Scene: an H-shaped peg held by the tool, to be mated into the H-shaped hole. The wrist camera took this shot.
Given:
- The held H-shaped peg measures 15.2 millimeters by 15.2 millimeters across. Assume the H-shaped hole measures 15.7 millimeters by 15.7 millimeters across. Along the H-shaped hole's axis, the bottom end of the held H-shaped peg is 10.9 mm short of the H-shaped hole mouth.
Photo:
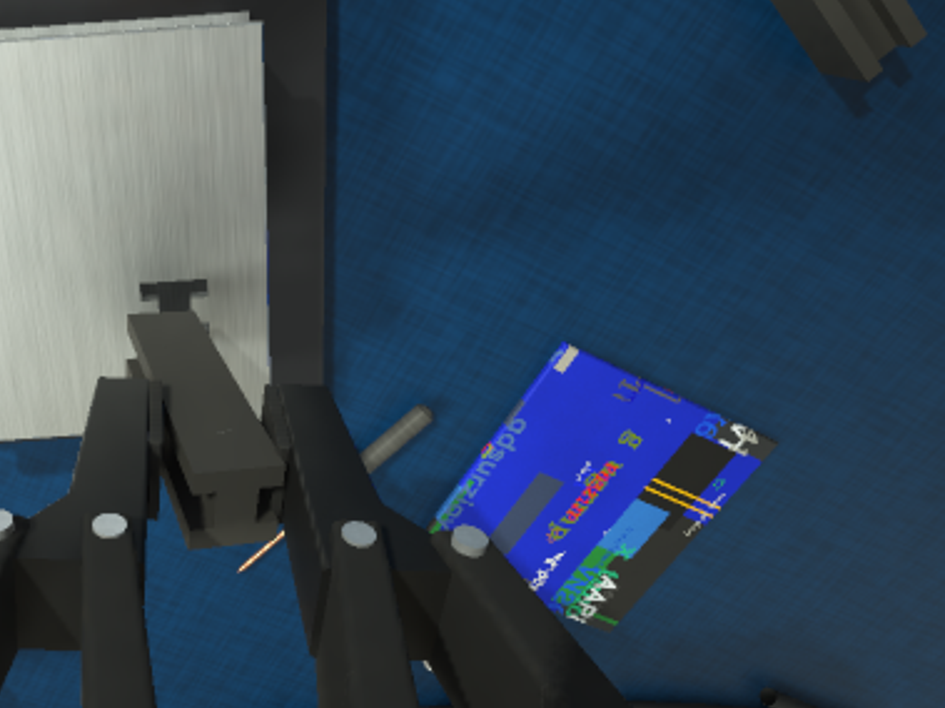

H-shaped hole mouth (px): (175, 312)
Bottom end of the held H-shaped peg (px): (159, 342)
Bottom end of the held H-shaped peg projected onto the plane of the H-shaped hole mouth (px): (158, 322)
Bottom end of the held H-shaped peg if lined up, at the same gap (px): (176, 332)

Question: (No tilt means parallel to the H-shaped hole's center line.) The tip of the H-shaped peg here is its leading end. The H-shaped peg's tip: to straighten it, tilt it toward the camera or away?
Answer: Away, by 1.8°.

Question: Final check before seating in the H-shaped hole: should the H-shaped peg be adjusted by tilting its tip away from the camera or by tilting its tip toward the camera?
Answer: It should be adjusted by tilting its tip 1.8° away from the camera.

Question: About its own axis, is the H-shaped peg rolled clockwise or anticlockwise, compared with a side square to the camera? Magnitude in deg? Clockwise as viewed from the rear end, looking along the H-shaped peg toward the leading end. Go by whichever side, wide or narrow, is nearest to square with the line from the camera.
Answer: 24.6° clockwise

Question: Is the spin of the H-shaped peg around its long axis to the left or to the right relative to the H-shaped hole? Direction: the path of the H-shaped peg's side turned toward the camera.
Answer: Right

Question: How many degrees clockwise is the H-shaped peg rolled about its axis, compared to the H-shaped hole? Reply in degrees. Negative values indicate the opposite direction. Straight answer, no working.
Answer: 6.6

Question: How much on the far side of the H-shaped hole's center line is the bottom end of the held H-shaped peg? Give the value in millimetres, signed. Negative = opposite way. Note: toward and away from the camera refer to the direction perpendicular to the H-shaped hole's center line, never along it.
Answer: 2

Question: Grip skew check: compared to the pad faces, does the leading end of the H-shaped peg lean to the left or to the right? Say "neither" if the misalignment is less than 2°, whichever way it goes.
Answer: Left

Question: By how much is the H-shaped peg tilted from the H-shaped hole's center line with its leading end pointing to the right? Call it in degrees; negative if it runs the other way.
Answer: -11.3

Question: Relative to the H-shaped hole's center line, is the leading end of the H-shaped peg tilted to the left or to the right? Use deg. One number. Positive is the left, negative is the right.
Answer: 11.3
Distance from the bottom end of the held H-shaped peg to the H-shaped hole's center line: 5 mm
